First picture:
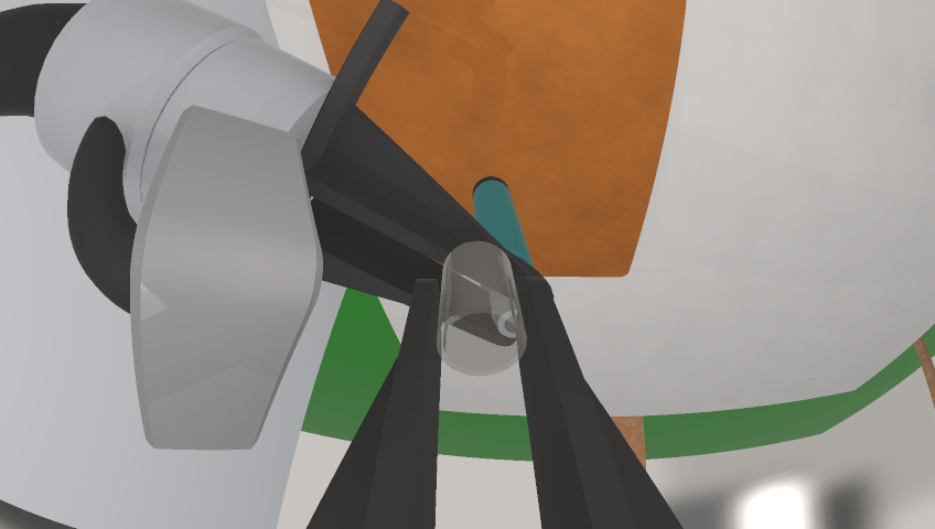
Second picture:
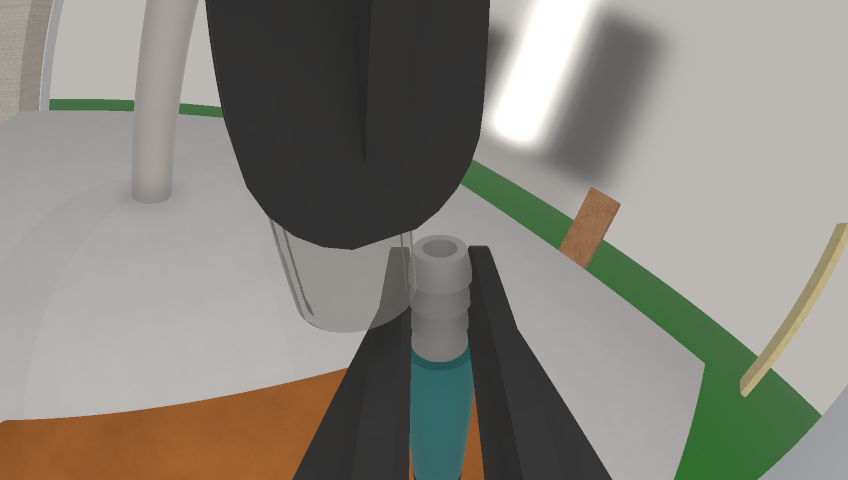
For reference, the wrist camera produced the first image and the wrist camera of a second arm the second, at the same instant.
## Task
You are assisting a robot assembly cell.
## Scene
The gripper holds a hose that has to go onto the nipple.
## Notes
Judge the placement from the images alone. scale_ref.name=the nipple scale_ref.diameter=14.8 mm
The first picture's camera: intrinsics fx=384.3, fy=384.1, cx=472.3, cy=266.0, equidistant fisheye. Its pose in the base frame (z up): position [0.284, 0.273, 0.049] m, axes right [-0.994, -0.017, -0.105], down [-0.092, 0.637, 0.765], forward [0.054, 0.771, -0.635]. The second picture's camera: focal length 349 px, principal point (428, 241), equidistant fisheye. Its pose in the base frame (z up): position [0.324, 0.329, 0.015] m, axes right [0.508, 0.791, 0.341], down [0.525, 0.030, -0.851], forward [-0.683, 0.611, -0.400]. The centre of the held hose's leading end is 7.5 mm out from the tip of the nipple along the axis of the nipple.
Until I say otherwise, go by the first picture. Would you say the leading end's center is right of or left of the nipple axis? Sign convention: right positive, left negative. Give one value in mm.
-9.0

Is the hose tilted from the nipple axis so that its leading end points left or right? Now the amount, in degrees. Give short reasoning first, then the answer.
Leading end at (477, 271)
20 mm back along its center line: (479, 316)
If it were straight, that would be at (480, 319)
The difference has a component of 0.3 px right
At about 4.58 px/mm, that's 0.3 / 4.58 = 0.1 mm
Its rear end leans asin(0.1 / 20) = 0° that way
Answer: 0 degrees

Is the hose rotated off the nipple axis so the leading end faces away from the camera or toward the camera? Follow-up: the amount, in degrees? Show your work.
If it were straight, the hose would be seen about 31° from end-on
It's seen about 29° from end-on
Its rear end leans 31 - 29 = 2° toward the camera, so its leading end points away from the camera
Answer: away, 2 degrees

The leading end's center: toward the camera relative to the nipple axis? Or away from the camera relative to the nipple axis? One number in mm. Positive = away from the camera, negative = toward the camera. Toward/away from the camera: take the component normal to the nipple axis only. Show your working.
The first picture: leading end at (477, 271), nipple at (515, 324)
The second picture: leading end at (355, 289), nipple at (440, 248)
Let g be the gap along the axis, d the offset away from the first picture's camera, and s the offset to the right in the first picture
s ≈ -9.0 mm
In the first picture it looks -15.3 mm out along the axis: 0.64 g + 0.77 d + 0.04 s = -15.3
In the second picture it looks -12.3 mm across the axis (right is positive): 0.72 d - 0.69 s = -12.3
Solving: g = 7.6 mm, d = -25.7 mm
Answer: -25.7

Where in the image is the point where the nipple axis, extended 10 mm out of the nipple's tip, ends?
(519, 345)

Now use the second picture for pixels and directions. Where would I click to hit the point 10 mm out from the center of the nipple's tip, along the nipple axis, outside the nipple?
(440, 204)

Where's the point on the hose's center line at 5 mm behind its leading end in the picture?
(349, 261)

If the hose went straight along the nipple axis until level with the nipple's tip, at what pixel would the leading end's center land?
(361, 326)

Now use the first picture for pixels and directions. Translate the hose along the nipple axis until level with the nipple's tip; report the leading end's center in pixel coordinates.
(476, 257)
